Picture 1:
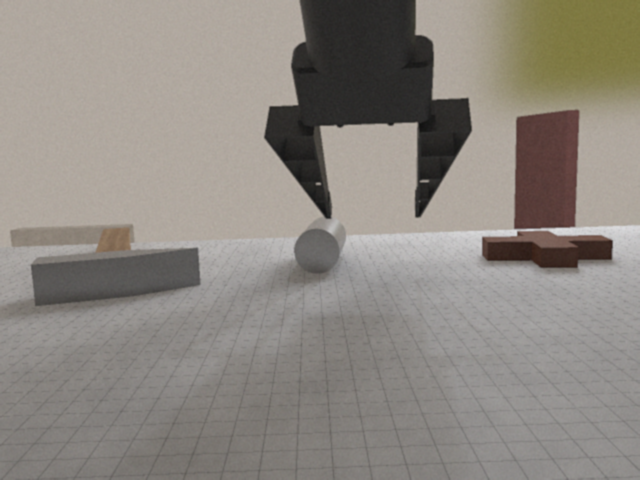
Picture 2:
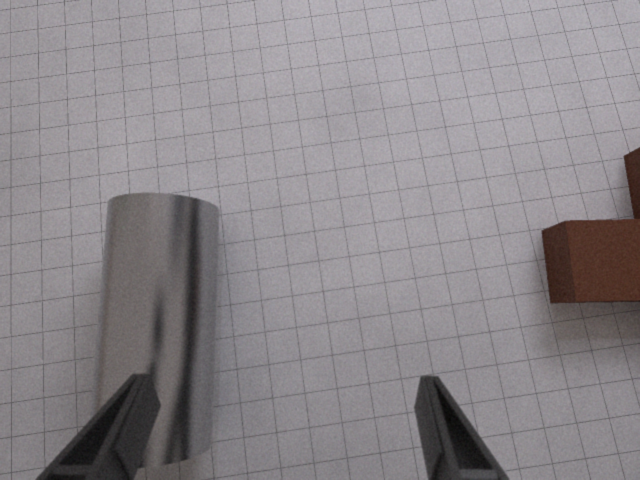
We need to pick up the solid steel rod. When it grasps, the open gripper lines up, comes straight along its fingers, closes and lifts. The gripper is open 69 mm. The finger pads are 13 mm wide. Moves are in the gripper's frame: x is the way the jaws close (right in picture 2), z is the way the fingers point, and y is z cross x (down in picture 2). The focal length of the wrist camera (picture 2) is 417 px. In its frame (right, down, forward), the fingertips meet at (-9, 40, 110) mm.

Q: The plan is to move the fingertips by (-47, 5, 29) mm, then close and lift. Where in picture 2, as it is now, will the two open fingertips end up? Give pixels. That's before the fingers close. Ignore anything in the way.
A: (47, 323) and (256, 324)

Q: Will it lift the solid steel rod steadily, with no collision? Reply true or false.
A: true
